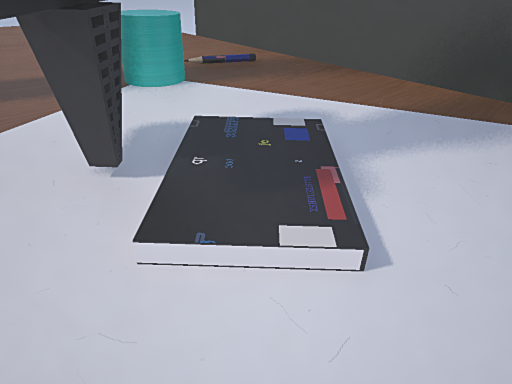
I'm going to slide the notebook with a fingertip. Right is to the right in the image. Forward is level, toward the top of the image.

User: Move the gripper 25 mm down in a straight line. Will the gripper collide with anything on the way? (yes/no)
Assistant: yes
